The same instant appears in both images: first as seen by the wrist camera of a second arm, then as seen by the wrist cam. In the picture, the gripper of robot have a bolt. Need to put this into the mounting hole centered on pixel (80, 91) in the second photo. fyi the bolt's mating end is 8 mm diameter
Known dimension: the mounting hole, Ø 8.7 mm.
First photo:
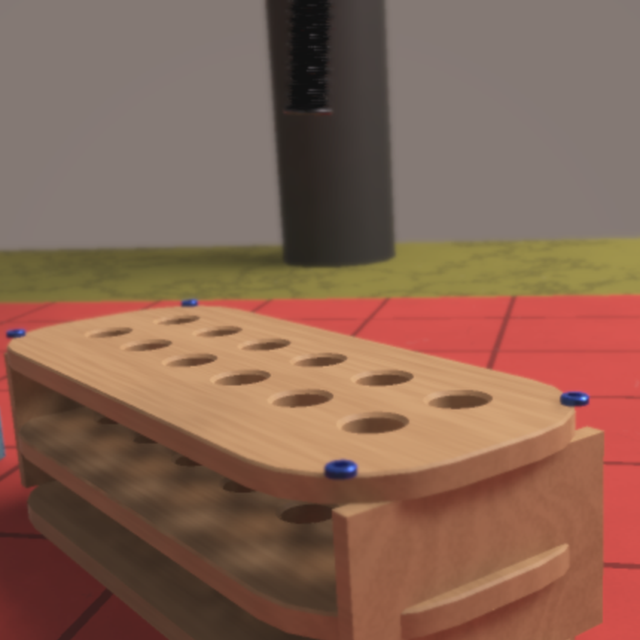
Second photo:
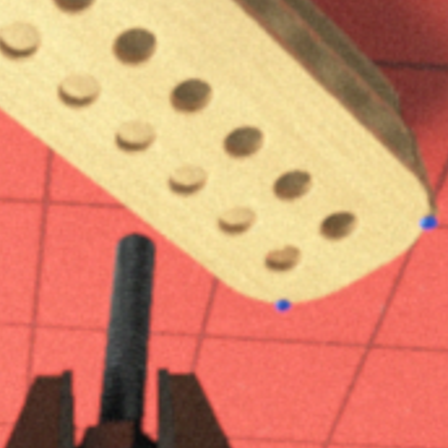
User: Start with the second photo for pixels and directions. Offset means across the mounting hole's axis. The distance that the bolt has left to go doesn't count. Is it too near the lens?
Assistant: No

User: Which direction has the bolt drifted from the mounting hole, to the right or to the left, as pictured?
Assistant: It has drifted to the right.

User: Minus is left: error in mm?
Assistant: 9.9 mm

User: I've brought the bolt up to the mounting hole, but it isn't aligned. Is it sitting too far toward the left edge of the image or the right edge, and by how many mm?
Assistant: The right edge, 9.9 mm

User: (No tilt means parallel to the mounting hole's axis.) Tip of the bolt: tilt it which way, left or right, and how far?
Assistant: 6° to the left

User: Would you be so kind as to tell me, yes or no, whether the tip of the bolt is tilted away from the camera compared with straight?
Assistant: Yes

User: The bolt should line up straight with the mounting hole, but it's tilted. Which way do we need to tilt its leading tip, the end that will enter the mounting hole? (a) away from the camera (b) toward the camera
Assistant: b
